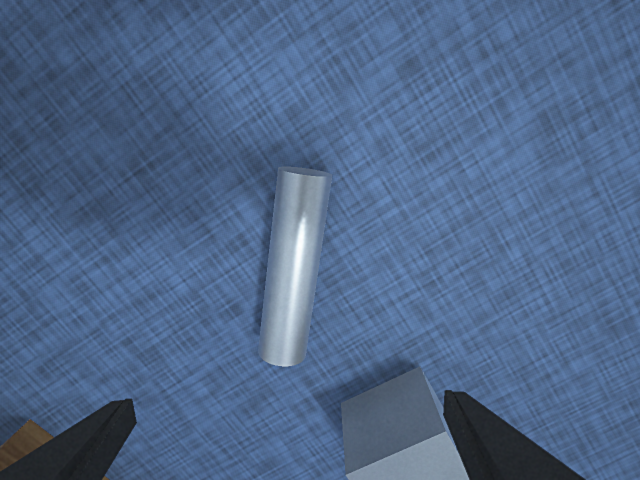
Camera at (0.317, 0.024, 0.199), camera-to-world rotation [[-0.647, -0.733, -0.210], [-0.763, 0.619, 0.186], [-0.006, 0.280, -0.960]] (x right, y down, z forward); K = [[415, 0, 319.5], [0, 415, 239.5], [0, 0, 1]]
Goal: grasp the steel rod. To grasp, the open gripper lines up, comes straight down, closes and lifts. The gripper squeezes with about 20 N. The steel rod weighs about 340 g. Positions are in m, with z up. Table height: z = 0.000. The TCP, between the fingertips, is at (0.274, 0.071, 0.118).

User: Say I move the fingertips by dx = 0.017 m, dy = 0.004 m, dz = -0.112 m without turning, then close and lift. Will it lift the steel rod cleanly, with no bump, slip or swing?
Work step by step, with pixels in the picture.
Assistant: Open fingertips: (204, 236) and (350, 232)
Their height above the table: 0.006 m
Way in: clear.
The fingers overlap it by 0.019 m from their tips.
Width at the pads: 0.024 m
Once gripped, the pads press on it head-on.
Weight: about 340 g
Center of mass: (292, 267), 0.015 m horizontally from the middle of where it's gripped
The pads can hold that.
Answer: Yes.

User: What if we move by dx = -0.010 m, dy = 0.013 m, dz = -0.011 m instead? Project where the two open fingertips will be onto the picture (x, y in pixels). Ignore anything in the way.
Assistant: (148, 433) and (413, 426)

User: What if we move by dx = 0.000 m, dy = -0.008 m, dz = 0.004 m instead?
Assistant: (153, 401) and (477, 392)

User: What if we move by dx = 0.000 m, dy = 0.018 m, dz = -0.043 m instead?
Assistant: (155, 352) and (364, 346)

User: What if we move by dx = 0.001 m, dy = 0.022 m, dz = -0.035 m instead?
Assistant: (132, 373) and (353, 367)

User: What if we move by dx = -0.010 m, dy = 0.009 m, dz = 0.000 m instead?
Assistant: (140, 458) and (436, 451)
